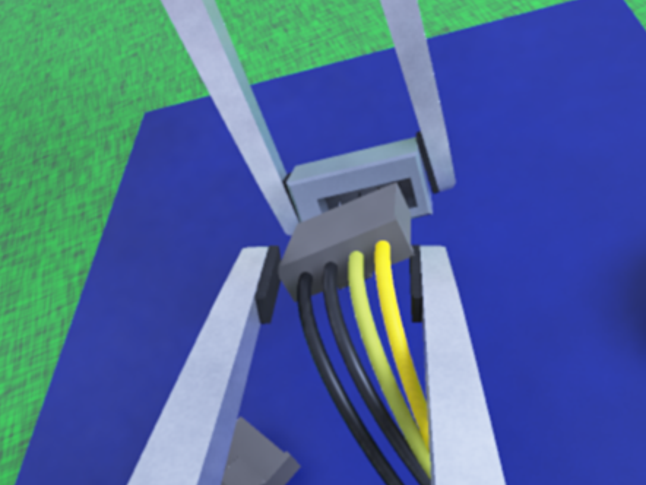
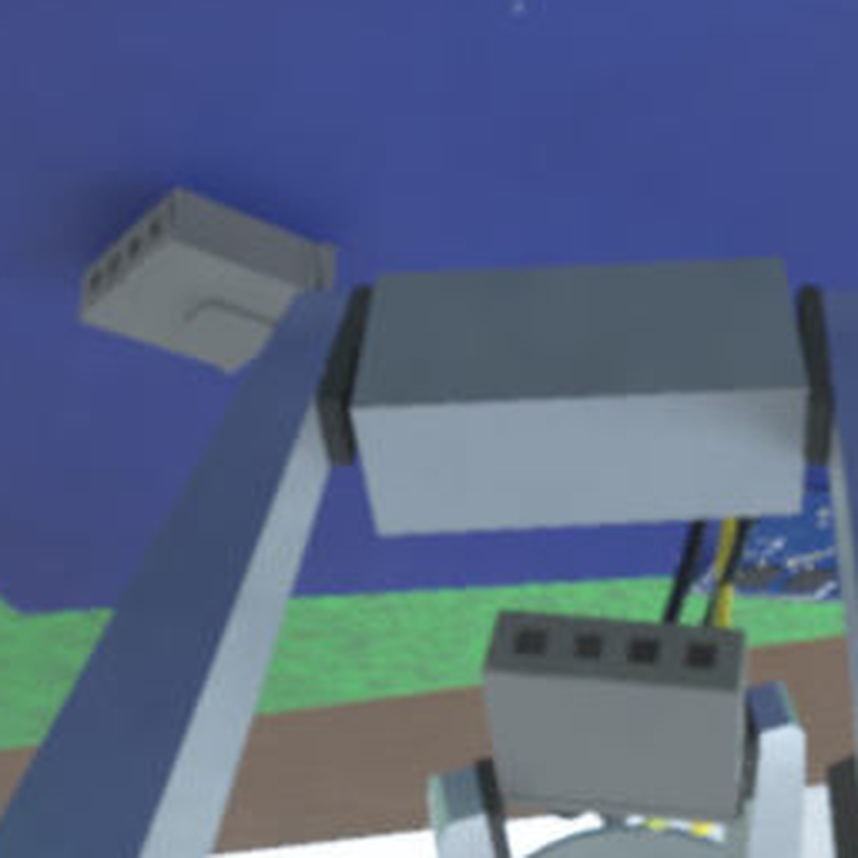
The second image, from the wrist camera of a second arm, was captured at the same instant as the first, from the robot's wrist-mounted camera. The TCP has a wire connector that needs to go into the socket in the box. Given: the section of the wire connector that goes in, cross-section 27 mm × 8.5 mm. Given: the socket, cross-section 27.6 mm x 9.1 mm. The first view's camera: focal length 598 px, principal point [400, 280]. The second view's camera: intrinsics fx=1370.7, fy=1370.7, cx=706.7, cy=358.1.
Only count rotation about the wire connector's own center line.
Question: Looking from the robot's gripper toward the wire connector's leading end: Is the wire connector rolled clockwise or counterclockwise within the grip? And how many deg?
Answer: 24° counterclockwise
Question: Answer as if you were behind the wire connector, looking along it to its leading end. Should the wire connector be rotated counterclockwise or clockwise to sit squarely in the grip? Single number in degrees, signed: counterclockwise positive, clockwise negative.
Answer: -24
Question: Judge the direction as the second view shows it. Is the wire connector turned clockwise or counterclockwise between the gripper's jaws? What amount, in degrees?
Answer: 24° clockwise
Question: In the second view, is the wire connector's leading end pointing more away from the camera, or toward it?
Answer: toward
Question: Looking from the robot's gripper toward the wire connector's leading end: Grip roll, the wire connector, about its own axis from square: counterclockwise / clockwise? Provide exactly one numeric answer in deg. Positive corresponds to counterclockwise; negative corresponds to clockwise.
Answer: 24
